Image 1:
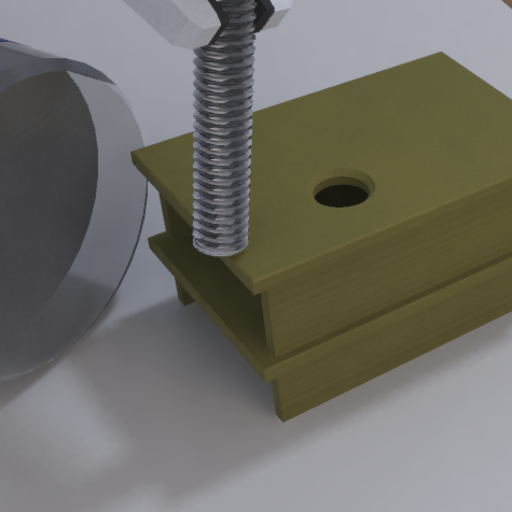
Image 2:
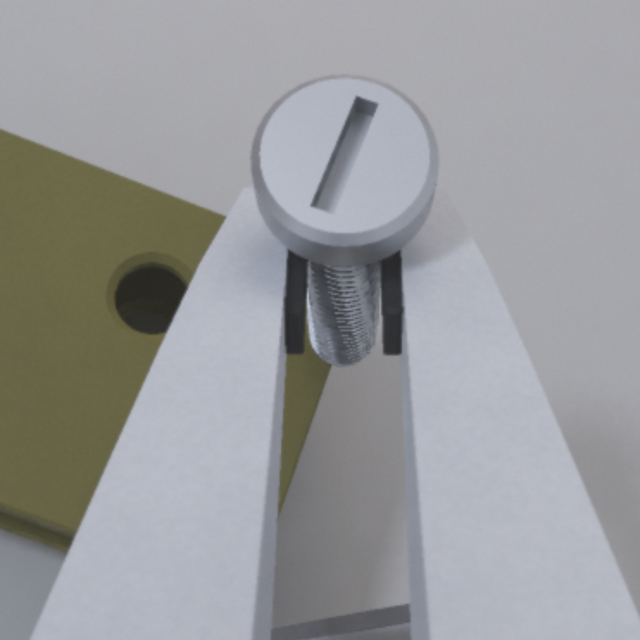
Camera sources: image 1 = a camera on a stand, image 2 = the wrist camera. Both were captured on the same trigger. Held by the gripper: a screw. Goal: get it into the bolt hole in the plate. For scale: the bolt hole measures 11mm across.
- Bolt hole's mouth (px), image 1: (340, 187)
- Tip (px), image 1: (220, 244)
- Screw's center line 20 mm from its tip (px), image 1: (222, 142)
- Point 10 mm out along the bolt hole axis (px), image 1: (338, 144)
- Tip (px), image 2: (343, 335)
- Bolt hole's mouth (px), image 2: (153, 295)
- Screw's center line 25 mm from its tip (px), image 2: (343, 279)
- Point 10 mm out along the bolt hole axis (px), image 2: (157, 272)
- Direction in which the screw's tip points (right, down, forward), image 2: [-0.02, 0.36, 0.93]
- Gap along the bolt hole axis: 1 mm
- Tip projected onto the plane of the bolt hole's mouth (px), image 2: (342, 337)
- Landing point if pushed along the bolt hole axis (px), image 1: (221, 248)

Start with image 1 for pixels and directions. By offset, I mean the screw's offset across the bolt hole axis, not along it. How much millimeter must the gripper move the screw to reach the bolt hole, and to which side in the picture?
23 mm to the right

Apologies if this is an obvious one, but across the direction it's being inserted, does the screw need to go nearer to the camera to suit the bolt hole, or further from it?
further

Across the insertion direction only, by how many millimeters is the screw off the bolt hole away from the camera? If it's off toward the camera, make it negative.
-16 mm

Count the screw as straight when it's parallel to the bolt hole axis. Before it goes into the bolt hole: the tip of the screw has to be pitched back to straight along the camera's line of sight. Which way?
Away from the lens

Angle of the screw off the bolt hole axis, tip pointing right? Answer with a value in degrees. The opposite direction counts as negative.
-7.6
